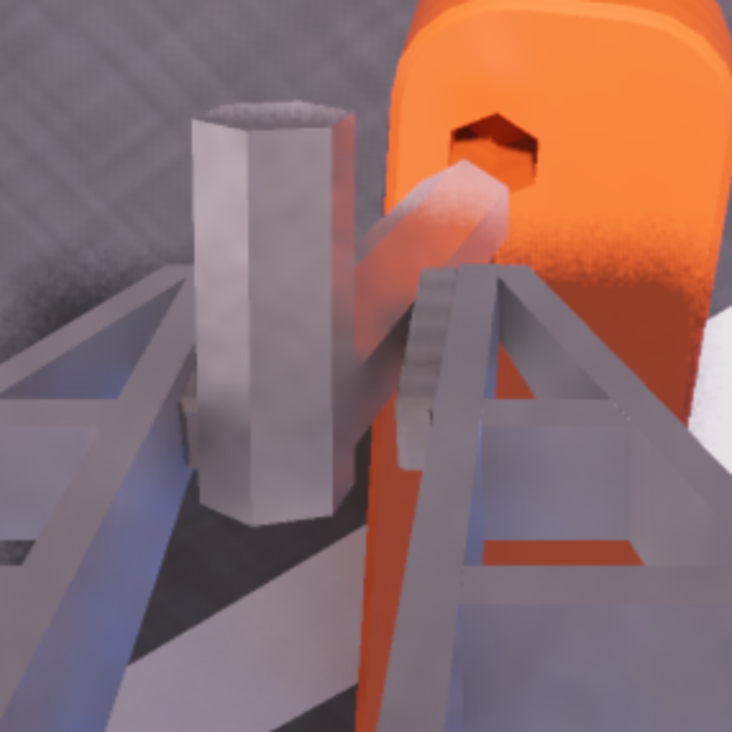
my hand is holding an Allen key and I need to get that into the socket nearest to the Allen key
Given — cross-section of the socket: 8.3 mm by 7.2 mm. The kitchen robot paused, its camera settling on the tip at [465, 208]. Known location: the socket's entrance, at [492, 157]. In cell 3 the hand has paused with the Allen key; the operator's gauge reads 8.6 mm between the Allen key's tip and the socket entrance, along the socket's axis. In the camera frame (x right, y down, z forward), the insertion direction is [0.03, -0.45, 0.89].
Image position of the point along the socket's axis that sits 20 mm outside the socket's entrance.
[470, 294]

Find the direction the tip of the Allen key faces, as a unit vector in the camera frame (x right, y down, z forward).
[0.14, -0.18, 0.97]

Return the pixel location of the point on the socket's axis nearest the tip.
[483, 211]

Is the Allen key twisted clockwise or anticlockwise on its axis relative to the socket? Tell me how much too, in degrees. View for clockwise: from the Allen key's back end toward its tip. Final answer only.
Anticlockwise, 6°

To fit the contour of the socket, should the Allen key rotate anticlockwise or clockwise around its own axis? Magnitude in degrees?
Clockwise, 6°

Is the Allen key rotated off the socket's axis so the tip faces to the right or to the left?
Right

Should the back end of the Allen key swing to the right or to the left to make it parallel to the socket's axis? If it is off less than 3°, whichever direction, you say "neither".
Right

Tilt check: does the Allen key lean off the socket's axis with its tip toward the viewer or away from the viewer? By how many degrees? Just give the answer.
Away, 15°

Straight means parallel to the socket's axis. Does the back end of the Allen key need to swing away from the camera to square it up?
Yes
